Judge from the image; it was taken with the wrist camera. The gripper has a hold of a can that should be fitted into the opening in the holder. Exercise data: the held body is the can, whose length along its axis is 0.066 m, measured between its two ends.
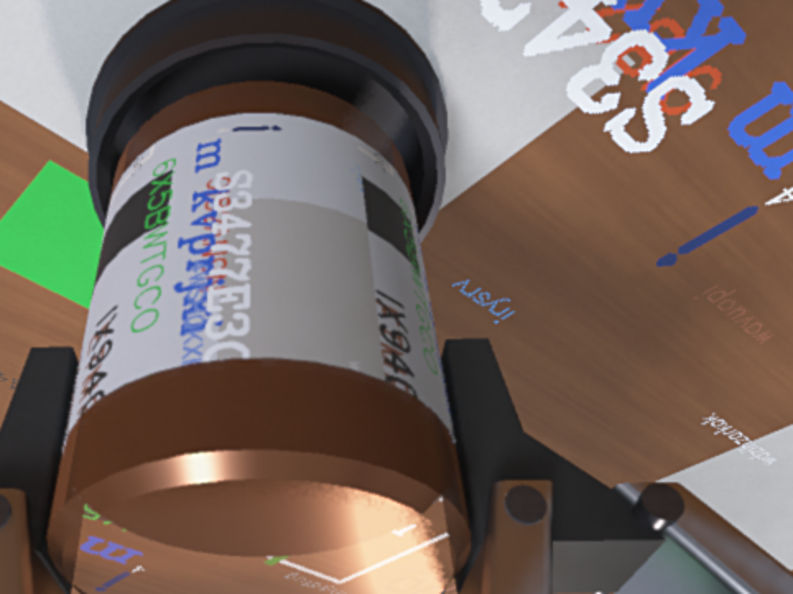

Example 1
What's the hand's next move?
It's lined up and straight, so guide it straight in.
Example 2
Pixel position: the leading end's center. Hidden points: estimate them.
(261, 200)
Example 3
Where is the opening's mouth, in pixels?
(266, 194)
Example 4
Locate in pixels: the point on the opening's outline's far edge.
(266, 299)
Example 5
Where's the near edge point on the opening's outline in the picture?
(267, 54)
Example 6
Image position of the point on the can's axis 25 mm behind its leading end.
(260, 311)
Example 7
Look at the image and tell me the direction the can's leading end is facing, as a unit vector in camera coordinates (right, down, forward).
[0.00, -0.76, 0.66]
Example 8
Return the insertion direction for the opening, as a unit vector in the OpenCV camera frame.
[0.00, -0.75, 0.66]
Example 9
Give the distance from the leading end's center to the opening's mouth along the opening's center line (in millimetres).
1.3
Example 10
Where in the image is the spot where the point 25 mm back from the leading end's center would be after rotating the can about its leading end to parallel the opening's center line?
(260, 310)
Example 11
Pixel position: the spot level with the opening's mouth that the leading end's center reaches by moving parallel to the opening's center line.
(261, 195)
